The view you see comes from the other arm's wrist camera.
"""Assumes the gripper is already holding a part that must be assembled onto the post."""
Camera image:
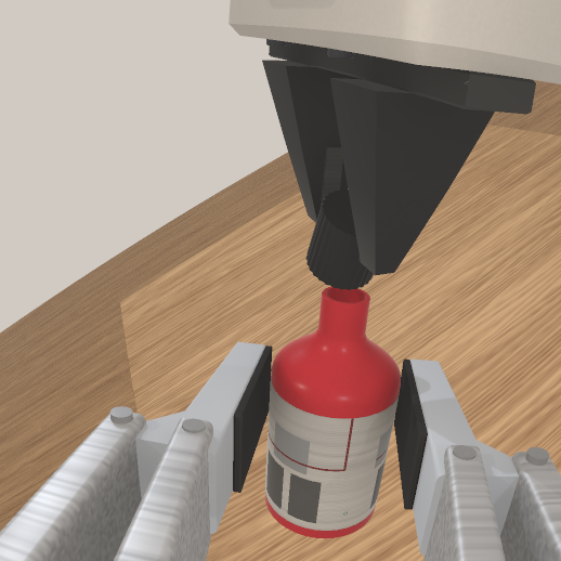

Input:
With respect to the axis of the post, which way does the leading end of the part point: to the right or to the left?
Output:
Left

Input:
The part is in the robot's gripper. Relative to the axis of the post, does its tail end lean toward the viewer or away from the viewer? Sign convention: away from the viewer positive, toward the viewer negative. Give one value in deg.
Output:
-24
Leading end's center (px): (340, 263)
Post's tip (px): (346, 294)
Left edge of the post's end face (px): (321, 291)
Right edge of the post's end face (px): (370, 297)
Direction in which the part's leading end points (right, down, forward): [-0.24, 0.70, 0.68]

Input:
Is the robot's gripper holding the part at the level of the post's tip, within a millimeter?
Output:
No
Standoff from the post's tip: 8 mm
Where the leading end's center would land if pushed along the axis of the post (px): (336, 293)
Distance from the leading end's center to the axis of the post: 3 mm
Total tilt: 26 degrees
